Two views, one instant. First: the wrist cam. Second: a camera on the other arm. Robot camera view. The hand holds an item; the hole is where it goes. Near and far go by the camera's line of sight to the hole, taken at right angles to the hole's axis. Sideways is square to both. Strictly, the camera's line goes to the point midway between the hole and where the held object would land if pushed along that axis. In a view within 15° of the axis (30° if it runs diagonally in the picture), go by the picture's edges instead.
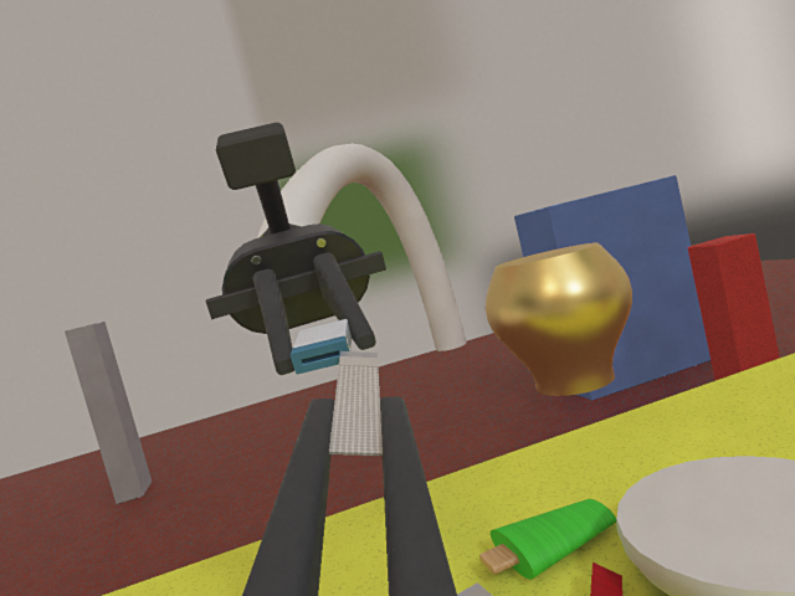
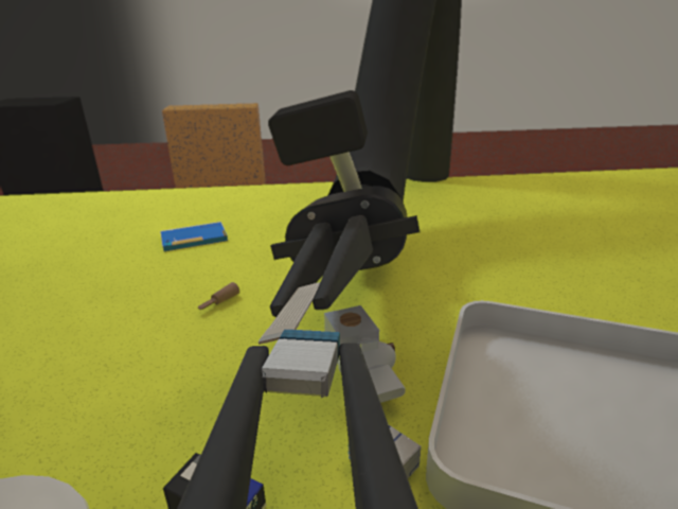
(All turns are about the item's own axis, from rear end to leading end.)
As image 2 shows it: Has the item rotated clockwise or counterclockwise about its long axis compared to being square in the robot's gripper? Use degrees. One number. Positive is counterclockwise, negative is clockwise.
4
